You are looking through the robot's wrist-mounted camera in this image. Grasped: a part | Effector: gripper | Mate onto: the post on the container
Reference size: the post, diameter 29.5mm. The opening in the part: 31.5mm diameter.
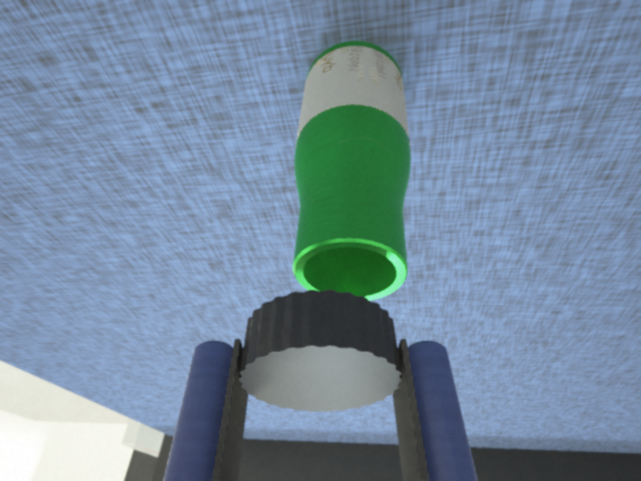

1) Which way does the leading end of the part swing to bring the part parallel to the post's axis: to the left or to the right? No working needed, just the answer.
Right
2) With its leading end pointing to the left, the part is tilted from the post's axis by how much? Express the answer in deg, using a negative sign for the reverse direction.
4
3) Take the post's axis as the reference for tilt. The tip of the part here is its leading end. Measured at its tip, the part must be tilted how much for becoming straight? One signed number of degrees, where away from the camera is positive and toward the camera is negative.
-5°
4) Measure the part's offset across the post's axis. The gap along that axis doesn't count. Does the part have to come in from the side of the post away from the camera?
Yes
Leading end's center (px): [320, 331]
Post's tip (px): [349, 274]
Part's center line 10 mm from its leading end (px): [320, 371]
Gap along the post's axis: 14.3 mm
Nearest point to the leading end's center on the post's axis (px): [348, 326]
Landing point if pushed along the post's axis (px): [323, 281]
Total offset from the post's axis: 7.7 mm
